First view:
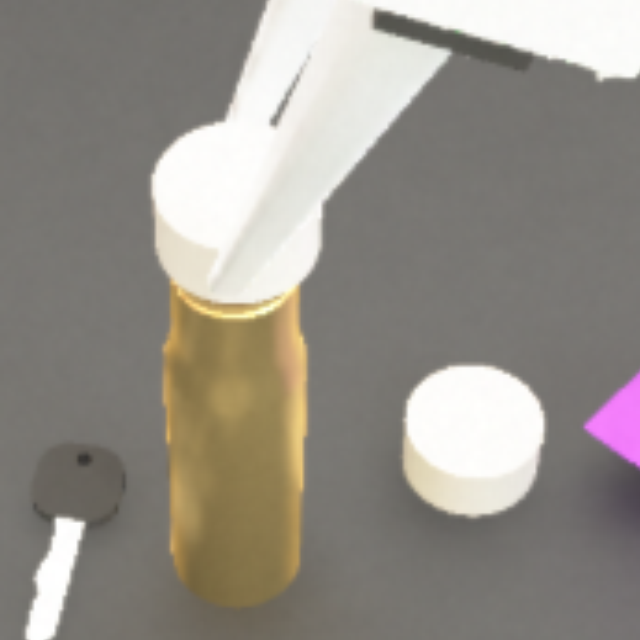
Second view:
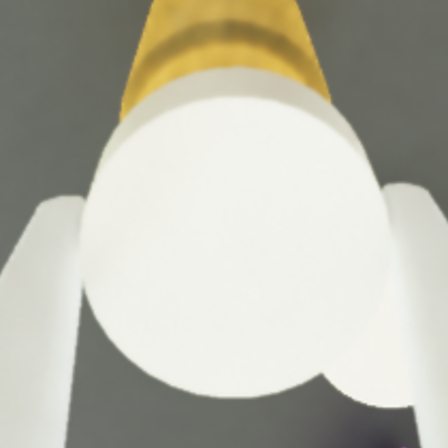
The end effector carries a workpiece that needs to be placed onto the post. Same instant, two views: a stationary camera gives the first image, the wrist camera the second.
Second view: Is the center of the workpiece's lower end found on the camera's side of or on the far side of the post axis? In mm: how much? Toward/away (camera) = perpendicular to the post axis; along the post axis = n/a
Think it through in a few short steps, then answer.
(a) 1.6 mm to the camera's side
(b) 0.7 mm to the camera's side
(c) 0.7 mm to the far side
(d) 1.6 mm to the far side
The second view: leading end at (234, 204), post at (228, 183)
The first view: leading end at (237, 240), post at (234, 264)
Let g be the gap along the axis, d the offset away from the second view's camera, and s the offset to the right in the second view
s ≈ 0.6 mm
In the second view it looks 2.5 mm out along the axis: 0.27 g + 0.96 d - 0.01 s = 2.5
In the first view it looks 4.8 mm out along the axis: 0.63 g - 0.06 d + 0.78 s = 4.8
Solving: g = 6.9 mm, d = 0.7 mm
=> c
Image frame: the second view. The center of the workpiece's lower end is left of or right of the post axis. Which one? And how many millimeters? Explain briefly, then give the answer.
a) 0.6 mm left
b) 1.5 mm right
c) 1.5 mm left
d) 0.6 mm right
Leading end at (234, 204), post at (228, 183)
Gap along the axis ≈ 6.9 mm
Pushed straight on, it lands at (233, 188)
Its miss has a component of 5.4 px right
Scale that way ≈ 8.47 px/mm
Offset = 5.4 / 8.47 = 0.6 mm
=> d
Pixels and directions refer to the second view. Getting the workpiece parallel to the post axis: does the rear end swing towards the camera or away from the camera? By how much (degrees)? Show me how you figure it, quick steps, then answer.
If it were straight, the workpiece would be seen about 16° from end-on
It's seen about 16° from end-on
Its rear end leans 16 - 16 = 0°
=> 0°
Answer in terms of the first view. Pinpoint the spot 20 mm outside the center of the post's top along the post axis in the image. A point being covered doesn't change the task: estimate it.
(233, 198)
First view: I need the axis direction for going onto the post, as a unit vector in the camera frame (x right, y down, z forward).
[0.04, 0.59, 0.81]
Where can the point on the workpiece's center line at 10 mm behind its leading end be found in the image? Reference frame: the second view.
(235, 231)
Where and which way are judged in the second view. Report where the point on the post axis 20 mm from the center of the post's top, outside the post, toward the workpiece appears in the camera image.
(229, 234)
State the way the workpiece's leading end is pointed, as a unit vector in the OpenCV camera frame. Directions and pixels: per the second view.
[-0.03, -0.16, 0.99]
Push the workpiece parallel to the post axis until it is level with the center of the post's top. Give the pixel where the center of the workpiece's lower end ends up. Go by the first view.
(237, 262)
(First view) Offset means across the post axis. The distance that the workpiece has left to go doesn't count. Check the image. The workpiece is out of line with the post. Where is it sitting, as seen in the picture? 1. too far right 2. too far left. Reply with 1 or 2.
1
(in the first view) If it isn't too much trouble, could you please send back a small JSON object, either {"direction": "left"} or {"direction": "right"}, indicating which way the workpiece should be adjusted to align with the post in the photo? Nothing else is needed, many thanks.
{"direction": "left"}
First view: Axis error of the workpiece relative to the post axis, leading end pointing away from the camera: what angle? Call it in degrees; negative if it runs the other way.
0
